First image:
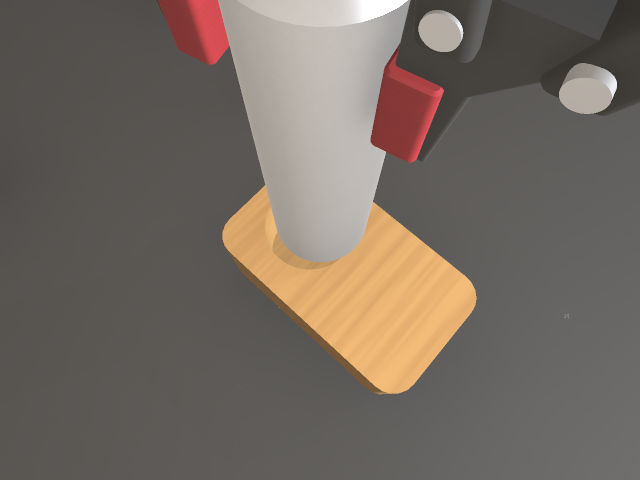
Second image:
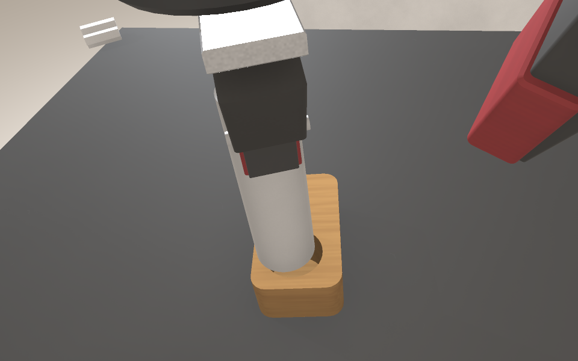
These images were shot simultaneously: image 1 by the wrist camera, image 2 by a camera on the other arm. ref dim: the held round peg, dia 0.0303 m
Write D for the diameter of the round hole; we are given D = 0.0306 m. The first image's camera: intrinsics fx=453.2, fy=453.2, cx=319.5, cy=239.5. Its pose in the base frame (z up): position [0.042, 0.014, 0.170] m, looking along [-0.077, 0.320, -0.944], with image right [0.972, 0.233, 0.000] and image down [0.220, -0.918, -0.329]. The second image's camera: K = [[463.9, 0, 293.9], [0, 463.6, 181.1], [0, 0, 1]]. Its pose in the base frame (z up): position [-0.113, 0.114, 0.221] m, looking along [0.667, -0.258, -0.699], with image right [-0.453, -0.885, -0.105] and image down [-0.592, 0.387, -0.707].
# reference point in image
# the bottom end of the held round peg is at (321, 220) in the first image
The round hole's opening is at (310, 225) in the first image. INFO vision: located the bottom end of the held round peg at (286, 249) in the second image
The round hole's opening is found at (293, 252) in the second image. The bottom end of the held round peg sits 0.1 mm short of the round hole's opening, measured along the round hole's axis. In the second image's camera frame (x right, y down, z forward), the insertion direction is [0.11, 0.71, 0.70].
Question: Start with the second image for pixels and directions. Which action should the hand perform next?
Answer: Move the held round peg 3.4 mm right and 2.3 mm closer to the camera. Then guide it straight in.
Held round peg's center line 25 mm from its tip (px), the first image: (321, 188)
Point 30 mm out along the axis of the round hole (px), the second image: (286, 214)
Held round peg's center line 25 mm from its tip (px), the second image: (280, 218)
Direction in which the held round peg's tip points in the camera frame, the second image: [0.11, 0.71, 0.70]
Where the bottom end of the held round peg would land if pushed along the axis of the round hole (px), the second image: (286, 250)
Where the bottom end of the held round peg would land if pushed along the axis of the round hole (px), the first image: (321, 221)
